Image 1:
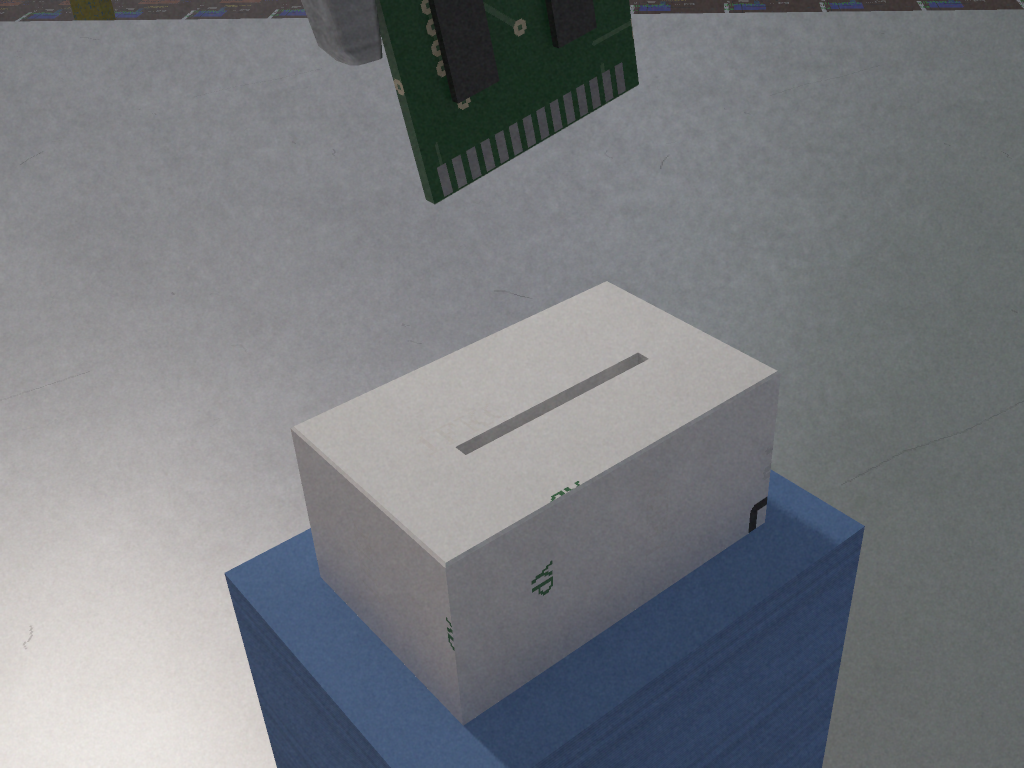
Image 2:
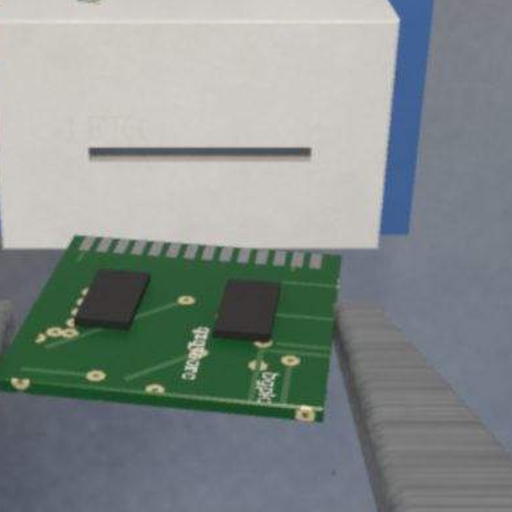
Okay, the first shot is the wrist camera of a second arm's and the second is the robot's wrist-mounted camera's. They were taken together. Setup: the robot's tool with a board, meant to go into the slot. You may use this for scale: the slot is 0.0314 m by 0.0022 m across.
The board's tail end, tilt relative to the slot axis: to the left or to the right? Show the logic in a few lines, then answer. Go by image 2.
Leading end at [206, 250]
30 mm back along its center line: [158, 389]
If it were straight, that would be at [214, 392]
The difference has a component of 55.8 px to the left
At about 10.8 px/mm, that's 55.8 / 10.8 = 5.2 mm
Its tail end leans asin(5.2 / 30) = 10° that way, so its leading end points to the right
=> left
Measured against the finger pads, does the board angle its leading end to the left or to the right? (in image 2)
right
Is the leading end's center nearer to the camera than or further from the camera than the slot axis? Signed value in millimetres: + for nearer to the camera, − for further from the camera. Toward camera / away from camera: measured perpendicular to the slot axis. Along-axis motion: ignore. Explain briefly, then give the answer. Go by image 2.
Image 2: leading end at [206, 250], slot at [199, 154]
Image 1: leading end at [537, 141], slot at [556, 400]
Let g be the gap along the axis, d the offset away from image 2's camera, and s the offset to the right in image 2
s ≈ 0.1 mm
In image 2 it looks 10.9 mm out along the axis: 0.36 g + 0.93 d = 10.9
In image 1 it looks 29.5 mm out along the axis: 0.81 g - 0.42 d + 0.4 s = 29.5
Solving: g = 35.4 mm, d = -2.0 mm
=> +2.0
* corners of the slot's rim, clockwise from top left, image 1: [455, 447], [638, 352], [649, 358], [465, 455]
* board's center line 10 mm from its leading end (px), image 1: [521, 59]
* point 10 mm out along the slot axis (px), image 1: [554, 335]
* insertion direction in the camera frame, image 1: [0.05, 0.82, 0.57]
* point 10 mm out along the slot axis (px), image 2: [201, 181]
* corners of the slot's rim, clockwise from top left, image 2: [88, 147], [311, 147], [310, 161], [89, 161]
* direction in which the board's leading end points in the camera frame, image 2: [0.17, -0.49, 0.86]
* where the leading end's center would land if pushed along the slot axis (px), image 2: [200, 140]
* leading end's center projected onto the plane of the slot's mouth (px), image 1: [546, 394]
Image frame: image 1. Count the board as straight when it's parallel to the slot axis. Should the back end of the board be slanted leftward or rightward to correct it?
It should be slanted rightward.
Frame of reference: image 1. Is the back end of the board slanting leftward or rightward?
It slants leftward.
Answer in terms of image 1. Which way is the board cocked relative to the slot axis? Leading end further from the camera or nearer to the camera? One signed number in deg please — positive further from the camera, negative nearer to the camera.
+6
